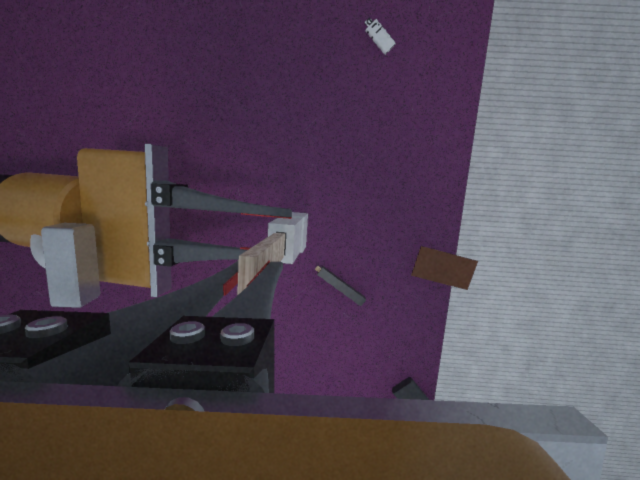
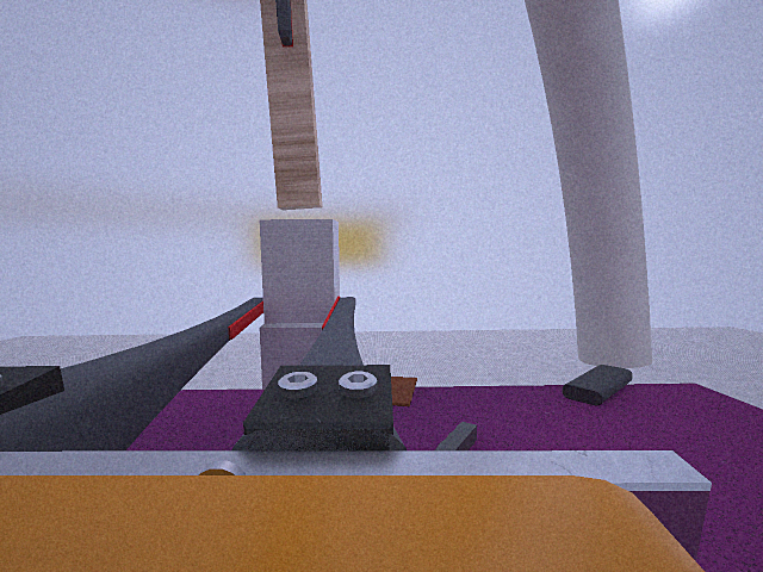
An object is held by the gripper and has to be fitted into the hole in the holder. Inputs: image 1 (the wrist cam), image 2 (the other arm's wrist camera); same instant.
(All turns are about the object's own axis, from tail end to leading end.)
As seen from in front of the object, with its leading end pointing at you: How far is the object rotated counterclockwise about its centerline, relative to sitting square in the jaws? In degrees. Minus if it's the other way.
3

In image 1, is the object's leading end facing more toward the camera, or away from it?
away

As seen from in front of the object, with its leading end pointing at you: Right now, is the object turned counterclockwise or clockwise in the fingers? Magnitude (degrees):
counterclockwise, 3°
